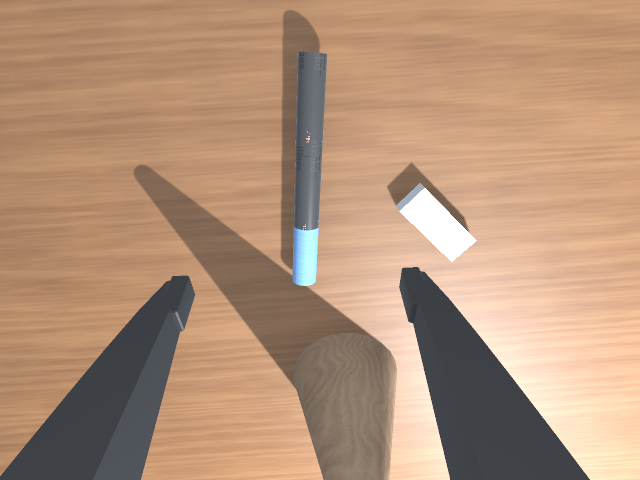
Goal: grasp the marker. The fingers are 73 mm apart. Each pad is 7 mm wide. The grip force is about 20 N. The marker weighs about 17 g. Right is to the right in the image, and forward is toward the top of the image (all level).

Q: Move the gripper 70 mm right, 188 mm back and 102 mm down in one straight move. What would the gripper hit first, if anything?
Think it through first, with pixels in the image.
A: Path of the gripper's tip: (296, 281) to (394, 421)
Height above the table: 119 mm to 17 mm
After 154 mm, a finger hits the cone at (322, 404).
Answer: The cone

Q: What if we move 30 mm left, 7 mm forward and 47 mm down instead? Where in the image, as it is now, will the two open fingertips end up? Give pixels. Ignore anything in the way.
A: (153, 221) and (313, 215)

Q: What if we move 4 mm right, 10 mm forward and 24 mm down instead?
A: (217, 232) and (399, 226)

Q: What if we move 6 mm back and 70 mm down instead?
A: (232, 227) and (370, 222)

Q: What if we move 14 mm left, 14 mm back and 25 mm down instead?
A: (181, 284) and (352, 278)
